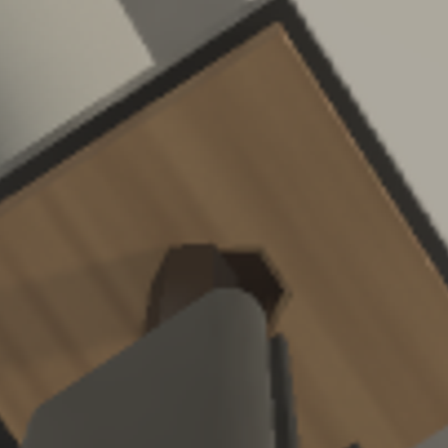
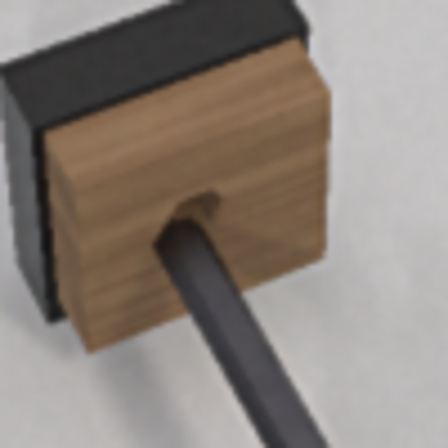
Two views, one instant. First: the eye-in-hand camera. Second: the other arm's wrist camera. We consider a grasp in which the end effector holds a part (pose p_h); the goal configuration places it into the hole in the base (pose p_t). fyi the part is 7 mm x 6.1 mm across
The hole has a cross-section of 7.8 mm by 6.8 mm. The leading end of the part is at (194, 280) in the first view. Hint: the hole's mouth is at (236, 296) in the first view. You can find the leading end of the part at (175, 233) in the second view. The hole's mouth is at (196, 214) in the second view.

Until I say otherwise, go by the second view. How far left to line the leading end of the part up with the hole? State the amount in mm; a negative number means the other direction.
-3.4
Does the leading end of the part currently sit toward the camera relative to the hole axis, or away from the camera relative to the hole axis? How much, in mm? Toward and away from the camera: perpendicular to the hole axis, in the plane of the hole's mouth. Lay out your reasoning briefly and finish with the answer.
The second view: tip at (175, 233), hole at (196, 214)
The first view: tip at (194, 280), hole at (236, 296)
Let g be the gap along the axis, d the offset away from the second view's camera, and s the offset to the right in the second view
s ≈ -3.4 mm
In the second view it looks 0.8 mm out along the axis: 0.85 g + 0.53 d = 0.8
In the first view it looks -3.3 mm across the axis (right is positive): -0.67 d + 0.74 s = -3.3
Solving: g = 0.2 mm, d = 1.2 mm
=> away, 1.2 mm
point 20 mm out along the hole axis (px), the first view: (237, 358)
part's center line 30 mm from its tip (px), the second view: (282, 422)
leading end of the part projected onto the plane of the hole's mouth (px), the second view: (175, 232)
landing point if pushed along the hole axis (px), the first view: (194, 280)
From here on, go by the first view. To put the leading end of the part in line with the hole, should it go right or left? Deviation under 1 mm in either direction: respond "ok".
right
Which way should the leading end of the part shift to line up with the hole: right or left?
right
